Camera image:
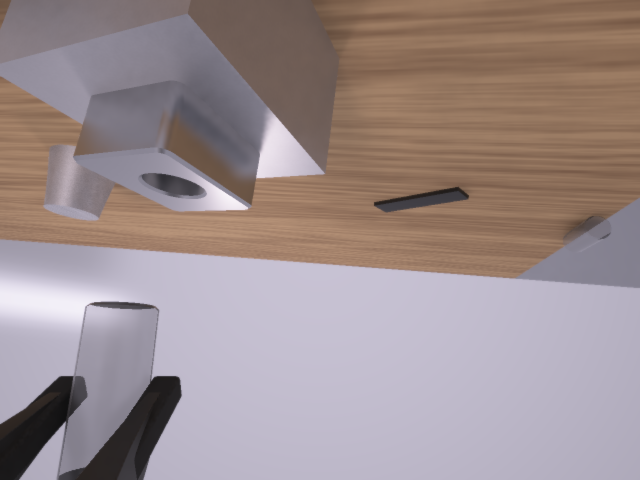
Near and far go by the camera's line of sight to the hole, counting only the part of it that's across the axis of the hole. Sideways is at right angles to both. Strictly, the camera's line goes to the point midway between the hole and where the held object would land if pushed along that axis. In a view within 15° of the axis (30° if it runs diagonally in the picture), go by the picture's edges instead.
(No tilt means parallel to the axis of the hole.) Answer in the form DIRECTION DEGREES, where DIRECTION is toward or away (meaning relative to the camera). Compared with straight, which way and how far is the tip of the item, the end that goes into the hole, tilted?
away 5
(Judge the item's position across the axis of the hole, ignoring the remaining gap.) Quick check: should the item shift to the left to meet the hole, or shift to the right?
It should shift to the right.
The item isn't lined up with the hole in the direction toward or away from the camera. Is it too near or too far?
Too near
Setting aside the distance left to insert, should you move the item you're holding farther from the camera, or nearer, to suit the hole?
Farther
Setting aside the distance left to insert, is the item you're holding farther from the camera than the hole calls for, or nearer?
Nearer
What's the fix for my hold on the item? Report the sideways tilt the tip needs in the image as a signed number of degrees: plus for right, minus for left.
5°
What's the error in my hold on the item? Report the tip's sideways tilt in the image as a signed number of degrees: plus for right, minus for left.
-5°
